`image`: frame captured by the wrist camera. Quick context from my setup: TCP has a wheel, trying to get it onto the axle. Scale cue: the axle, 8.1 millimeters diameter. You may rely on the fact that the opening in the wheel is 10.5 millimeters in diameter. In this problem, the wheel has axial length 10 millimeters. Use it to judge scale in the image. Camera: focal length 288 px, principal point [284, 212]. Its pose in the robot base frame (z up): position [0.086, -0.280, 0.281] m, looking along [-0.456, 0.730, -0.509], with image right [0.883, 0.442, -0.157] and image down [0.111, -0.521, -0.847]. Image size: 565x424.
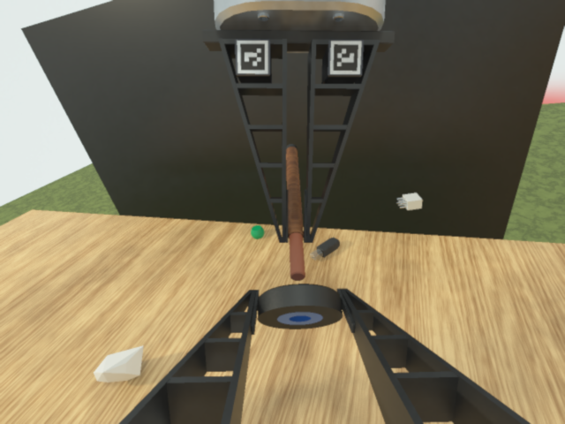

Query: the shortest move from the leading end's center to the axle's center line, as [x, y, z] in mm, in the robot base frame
[0.0, -0.1, 0.3]
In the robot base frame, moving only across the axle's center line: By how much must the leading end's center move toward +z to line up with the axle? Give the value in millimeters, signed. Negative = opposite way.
0
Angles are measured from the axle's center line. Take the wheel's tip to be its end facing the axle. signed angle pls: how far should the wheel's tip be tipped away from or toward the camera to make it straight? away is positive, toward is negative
+13°
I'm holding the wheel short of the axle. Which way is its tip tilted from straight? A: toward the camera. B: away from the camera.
A
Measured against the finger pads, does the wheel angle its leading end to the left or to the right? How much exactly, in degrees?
0 degrees
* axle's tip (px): [297, 277]
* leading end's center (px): [298, 298]
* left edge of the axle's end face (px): [291, 277]
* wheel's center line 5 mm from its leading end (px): [299, 308]
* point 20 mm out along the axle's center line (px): [299, 312]
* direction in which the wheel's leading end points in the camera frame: [-0.02, -0.82, 0.58]
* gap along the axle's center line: 12 mm
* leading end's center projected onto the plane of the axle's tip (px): [297, 277]
